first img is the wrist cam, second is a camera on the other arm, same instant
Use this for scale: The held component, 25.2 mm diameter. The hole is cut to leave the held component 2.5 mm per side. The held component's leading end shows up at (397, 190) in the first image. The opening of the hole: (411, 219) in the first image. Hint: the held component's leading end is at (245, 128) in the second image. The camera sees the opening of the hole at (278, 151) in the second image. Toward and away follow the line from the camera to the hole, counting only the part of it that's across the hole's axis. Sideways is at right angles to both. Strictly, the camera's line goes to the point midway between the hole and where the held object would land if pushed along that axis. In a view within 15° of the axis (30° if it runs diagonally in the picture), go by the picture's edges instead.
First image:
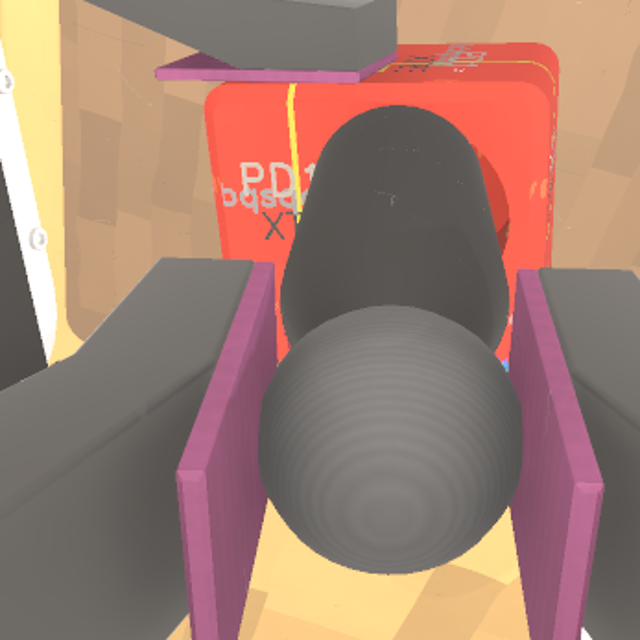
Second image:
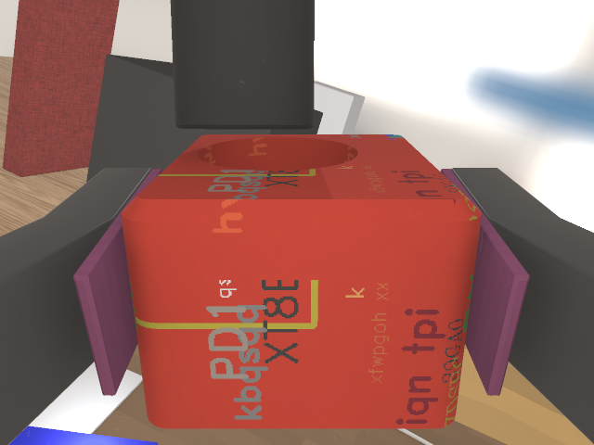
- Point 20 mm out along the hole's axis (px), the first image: (386, 267)
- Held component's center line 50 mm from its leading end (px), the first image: (393, 336)
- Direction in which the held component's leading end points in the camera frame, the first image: [0.03, -0.48, 0.88]
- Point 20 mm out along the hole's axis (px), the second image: (276, 39)
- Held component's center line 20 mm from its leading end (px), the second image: (243, 14)
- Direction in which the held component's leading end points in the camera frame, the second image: [0.00, 0.99, 0.16]
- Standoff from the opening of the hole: 4 mm
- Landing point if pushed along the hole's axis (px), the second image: (246, 152)
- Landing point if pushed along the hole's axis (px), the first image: (403, 182)
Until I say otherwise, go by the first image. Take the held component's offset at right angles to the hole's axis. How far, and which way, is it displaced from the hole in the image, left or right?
4 mm left
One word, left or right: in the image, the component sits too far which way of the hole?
left
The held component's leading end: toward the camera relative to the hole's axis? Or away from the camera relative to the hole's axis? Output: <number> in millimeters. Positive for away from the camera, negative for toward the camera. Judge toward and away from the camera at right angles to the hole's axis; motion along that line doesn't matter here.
-5
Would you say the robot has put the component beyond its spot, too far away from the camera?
No
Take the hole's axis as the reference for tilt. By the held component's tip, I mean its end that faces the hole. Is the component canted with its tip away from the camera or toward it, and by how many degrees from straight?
Tip away from the camera, 5°
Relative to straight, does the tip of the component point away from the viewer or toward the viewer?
away
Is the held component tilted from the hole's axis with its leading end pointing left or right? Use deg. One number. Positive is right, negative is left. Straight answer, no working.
-9
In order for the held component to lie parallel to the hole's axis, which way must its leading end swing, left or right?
Right
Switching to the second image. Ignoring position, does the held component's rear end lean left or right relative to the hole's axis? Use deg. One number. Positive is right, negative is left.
1
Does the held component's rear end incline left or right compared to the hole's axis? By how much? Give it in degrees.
Right, 1 degree
